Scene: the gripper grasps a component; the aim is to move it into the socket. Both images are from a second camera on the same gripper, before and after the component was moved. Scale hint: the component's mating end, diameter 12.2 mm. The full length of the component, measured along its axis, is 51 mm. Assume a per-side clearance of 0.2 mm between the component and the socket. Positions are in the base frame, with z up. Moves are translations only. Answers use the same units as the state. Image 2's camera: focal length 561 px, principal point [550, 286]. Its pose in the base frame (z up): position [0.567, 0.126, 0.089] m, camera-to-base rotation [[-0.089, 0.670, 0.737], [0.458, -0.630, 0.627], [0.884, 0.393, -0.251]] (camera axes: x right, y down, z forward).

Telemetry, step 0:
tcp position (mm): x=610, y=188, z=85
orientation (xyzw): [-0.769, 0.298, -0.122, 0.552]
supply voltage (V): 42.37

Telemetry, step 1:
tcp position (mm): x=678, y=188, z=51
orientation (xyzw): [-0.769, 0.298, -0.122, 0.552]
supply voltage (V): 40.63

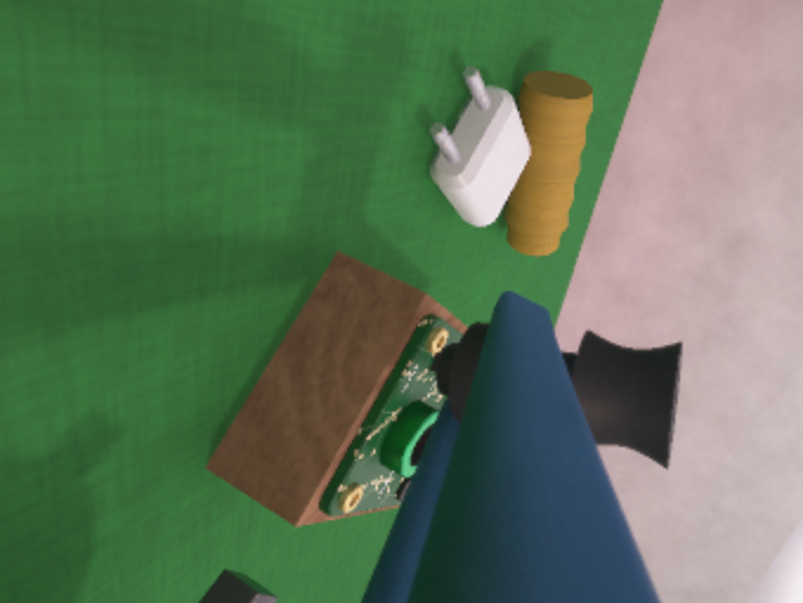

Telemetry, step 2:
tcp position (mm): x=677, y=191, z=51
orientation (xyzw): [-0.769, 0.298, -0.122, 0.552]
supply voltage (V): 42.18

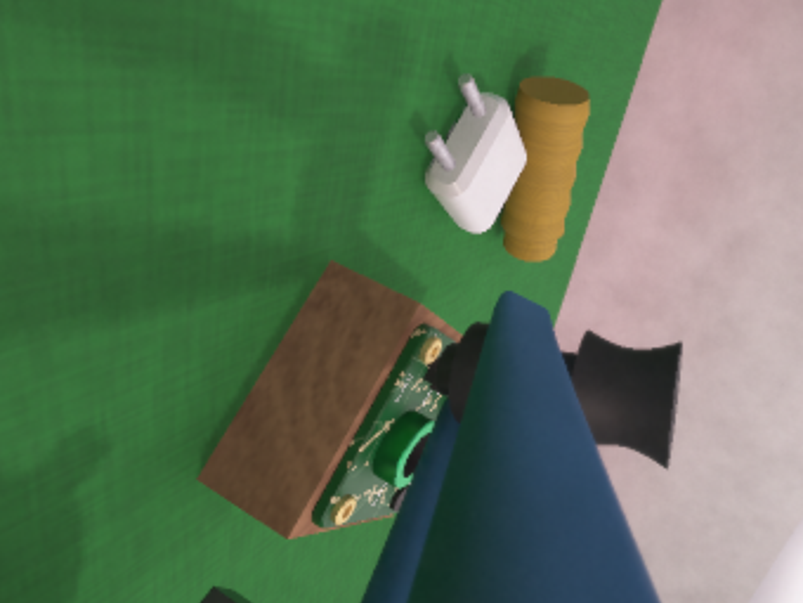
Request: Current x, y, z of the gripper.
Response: x=677, y=191, z=51
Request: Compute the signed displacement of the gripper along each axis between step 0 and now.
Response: x=67, y=3, z=-34
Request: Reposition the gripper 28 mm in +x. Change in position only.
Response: x=28, y=0, z=0
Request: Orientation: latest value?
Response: [-0.769, 0.298, -0.122, 0.552]
